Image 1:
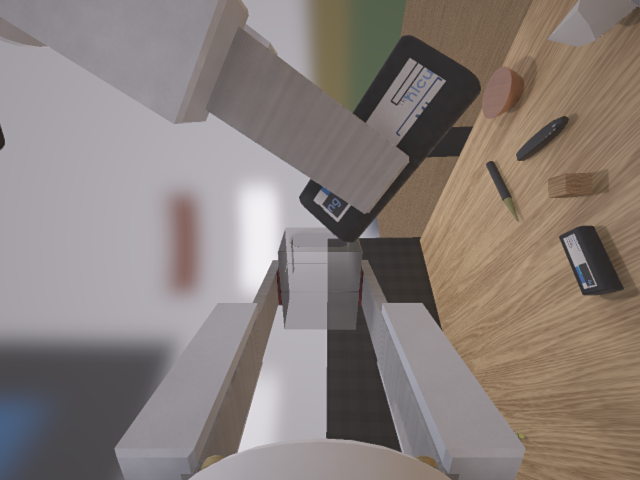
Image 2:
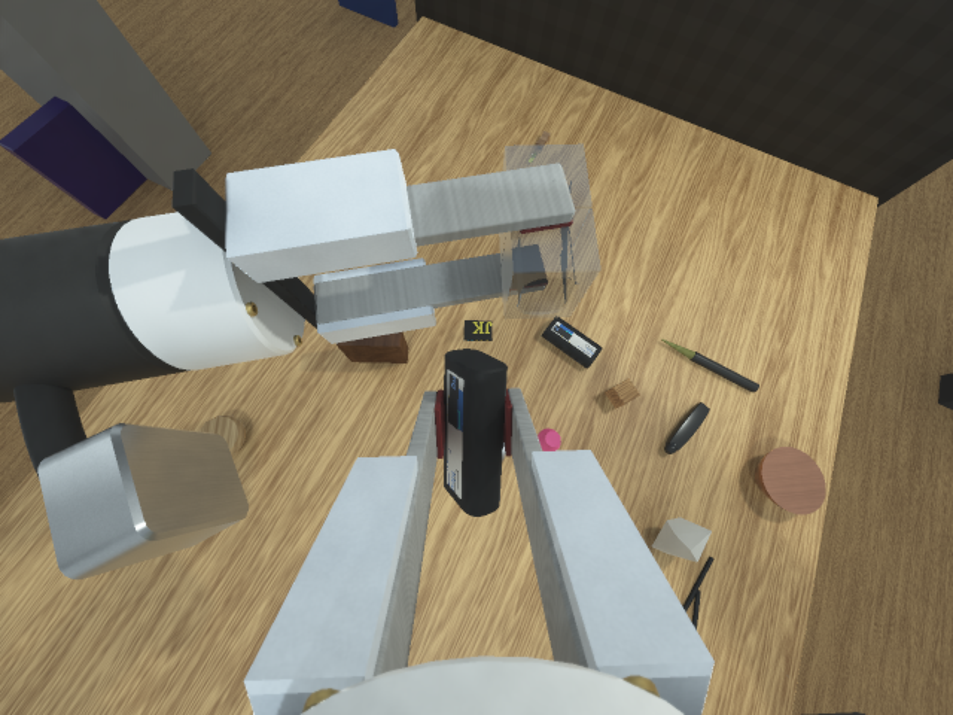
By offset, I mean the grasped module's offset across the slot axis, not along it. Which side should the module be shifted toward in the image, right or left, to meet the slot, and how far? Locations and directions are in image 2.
Right, 29.0 mm
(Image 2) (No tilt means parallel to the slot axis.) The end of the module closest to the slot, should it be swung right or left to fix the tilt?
It should be swung left.
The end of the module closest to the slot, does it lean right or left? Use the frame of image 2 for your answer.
It leans right.
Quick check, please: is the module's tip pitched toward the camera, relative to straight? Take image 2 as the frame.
Yes
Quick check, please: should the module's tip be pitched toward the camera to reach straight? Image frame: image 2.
No
